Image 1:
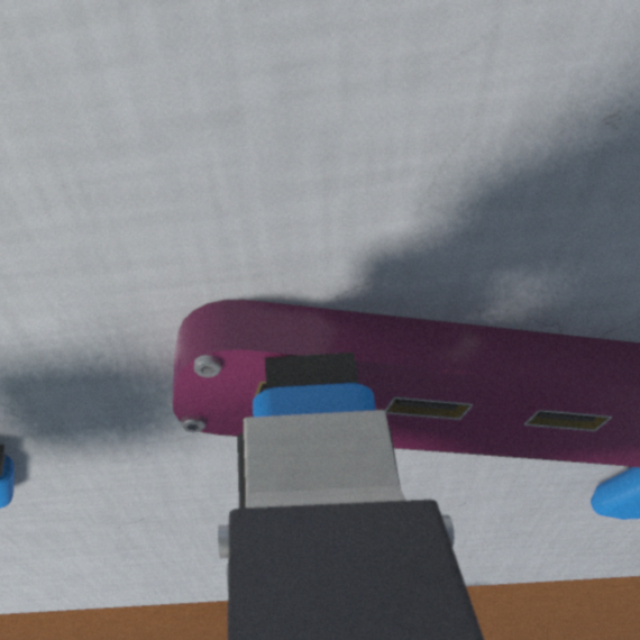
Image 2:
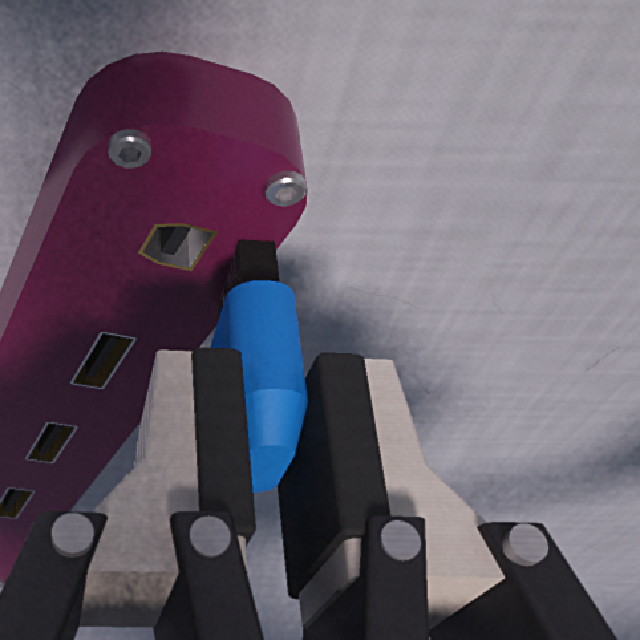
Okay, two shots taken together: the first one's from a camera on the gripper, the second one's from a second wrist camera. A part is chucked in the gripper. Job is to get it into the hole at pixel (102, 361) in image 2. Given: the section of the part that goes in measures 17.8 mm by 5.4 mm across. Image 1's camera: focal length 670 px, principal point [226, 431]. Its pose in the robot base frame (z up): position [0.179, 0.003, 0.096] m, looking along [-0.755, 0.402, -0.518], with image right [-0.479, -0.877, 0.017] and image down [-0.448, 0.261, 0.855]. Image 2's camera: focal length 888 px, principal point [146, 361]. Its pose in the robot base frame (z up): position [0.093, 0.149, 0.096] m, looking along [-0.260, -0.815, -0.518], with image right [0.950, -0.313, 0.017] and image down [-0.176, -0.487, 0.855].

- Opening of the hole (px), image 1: [428, 408]
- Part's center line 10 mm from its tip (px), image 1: [312, 403]
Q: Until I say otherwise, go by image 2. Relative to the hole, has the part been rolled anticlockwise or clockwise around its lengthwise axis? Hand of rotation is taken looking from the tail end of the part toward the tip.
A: Anticlockwise
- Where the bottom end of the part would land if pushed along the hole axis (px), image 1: [308, 361]
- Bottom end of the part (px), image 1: [308, 362]
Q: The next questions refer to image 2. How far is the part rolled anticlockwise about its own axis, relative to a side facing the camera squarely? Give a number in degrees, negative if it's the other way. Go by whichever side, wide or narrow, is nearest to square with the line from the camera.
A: -14.6
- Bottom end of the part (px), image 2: [244, 275]
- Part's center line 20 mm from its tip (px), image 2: [254, 388]
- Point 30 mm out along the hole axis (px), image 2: [100, 520]
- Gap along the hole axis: 0.2 mm
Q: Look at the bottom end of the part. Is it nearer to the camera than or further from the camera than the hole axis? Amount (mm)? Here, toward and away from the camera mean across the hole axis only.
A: 24.3 mm nearer
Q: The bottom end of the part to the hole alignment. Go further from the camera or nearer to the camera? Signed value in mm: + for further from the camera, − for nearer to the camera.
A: 24.3
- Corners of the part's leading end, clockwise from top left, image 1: [264, 356], [354, 351], [351, 367], [265, 372]
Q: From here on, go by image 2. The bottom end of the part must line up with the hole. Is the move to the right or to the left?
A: Left
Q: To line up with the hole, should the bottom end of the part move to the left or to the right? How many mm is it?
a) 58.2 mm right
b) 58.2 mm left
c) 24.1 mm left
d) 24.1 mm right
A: c
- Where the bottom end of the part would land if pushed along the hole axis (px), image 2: [244, 275]
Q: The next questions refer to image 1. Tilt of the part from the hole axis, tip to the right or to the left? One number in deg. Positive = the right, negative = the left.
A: 0.0
